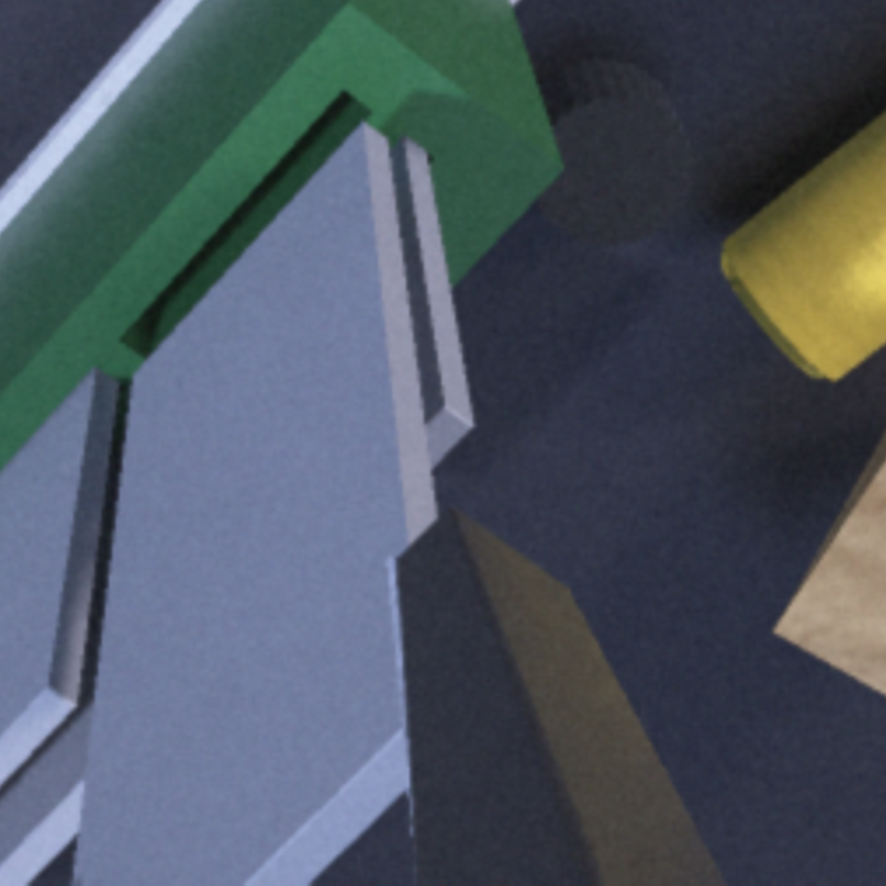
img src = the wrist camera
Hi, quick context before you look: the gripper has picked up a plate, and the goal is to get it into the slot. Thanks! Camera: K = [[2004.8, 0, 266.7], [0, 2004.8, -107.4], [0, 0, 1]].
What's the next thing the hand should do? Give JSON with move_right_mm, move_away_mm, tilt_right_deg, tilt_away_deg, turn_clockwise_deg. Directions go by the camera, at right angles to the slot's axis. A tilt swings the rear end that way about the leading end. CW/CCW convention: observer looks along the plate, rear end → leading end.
{"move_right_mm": -1.6, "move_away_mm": 1.5, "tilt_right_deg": 0, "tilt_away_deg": 0, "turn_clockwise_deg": 0}
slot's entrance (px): (243, 228)
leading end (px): (257, 258)
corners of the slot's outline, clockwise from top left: (343, 88), (374, 112), (148, 361), (117, 340)
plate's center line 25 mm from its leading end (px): (256, 388)
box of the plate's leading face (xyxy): [133, 120, 387, 390]
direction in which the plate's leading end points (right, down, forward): [0.00, -0.31, 0.95]
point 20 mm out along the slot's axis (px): (241, 320)
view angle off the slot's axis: 27°
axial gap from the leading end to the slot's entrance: 9.8 mm
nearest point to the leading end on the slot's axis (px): (242, 271)
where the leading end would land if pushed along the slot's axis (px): (258, 216)
